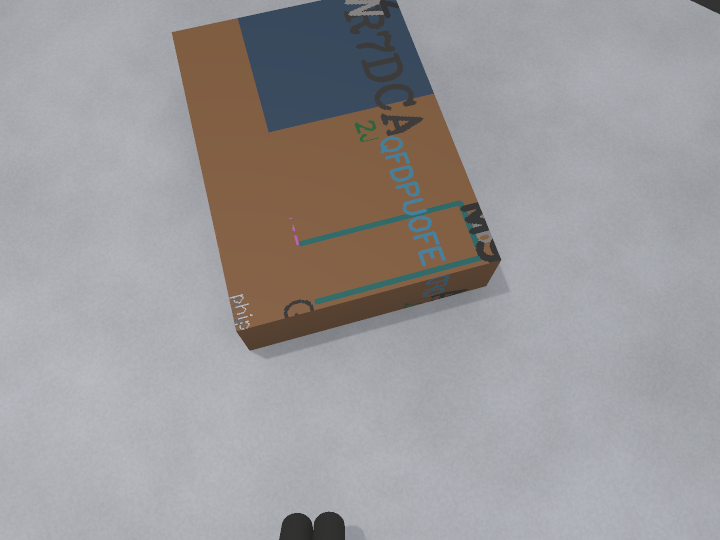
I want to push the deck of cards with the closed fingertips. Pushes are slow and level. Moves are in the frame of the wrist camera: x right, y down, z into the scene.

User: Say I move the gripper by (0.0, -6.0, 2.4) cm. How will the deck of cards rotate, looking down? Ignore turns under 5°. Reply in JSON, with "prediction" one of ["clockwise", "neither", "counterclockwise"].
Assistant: {"prediction": "neither"}
